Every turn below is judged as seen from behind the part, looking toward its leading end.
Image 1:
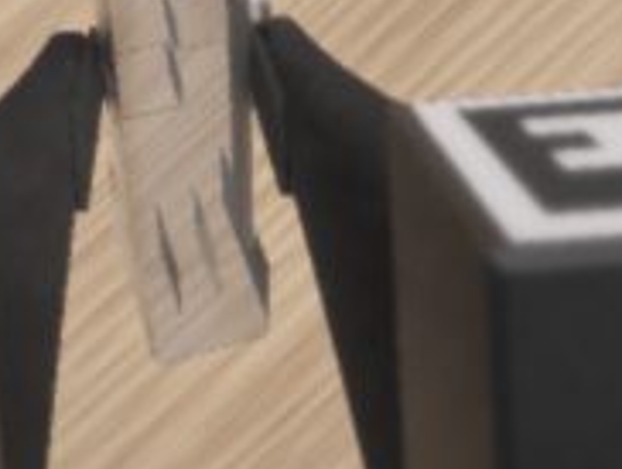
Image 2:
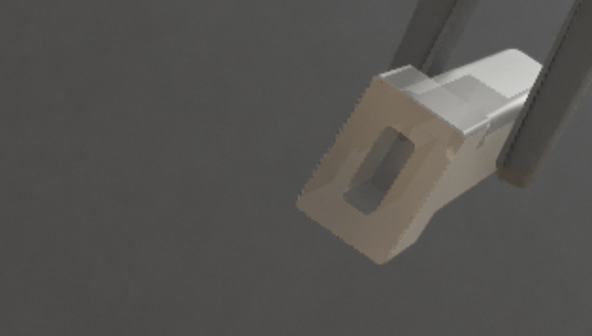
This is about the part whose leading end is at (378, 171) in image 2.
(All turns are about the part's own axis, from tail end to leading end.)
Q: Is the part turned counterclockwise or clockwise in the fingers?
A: Counterclockwise

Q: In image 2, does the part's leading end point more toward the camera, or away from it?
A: Toward

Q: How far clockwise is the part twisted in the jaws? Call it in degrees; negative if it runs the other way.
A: -13
